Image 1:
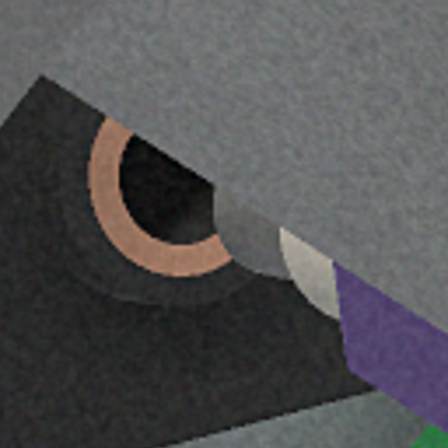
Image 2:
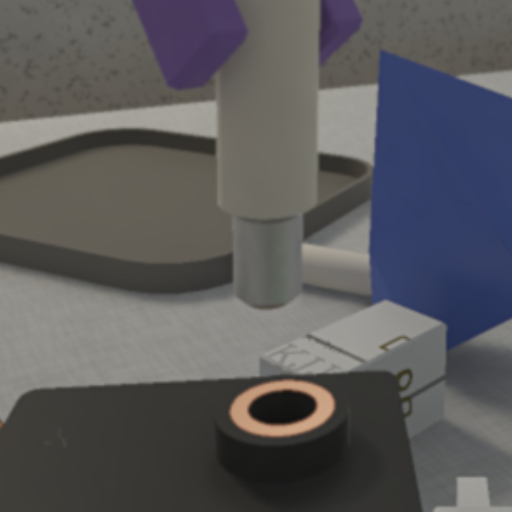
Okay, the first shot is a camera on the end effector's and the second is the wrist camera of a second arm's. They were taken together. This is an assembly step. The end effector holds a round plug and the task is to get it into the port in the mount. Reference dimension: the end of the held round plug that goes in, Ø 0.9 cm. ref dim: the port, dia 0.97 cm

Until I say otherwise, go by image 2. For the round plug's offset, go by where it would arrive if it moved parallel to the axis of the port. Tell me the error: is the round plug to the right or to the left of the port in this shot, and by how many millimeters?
To the left, 1.7 millimeters
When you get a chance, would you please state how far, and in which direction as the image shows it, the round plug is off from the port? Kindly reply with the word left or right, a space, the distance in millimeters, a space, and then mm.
left 1.7 mm
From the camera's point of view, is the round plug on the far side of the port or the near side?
The near side
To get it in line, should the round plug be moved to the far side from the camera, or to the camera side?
To the far side from the camera, 1.1 mm.
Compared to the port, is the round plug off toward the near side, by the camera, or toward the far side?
Toward the near side, 1.1 mm.
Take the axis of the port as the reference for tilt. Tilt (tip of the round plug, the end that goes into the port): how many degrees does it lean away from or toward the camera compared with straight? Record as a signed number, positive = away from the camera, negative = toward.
3°
